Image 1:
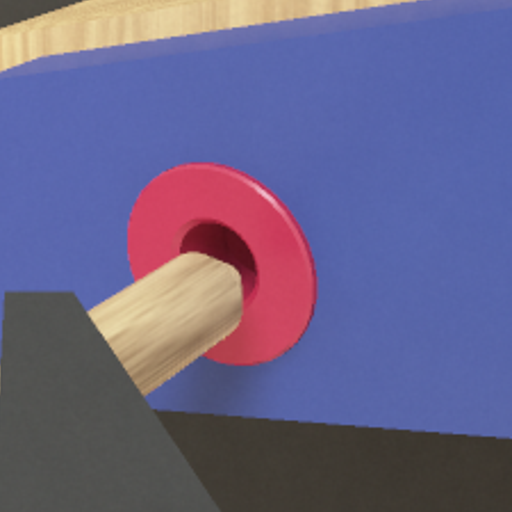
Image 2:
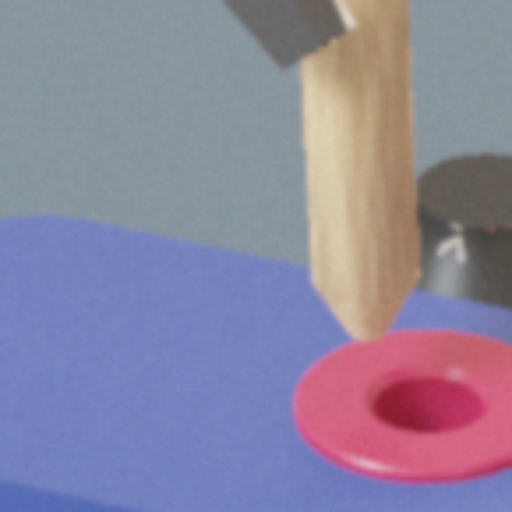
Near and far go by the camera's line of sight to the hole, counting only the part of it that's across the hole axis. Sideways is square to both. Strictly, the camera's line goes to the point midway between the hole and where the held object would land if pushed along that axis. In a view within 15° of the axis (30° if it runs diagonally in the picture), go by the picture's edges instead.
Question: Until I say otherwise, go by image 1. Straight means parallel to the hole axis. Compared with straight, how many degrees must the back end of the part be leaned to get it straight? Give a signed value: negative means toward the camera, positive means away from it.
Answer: +2.0°
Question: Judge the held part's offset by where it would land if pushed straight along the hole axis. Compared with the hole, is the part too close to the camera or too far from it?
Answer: Too close
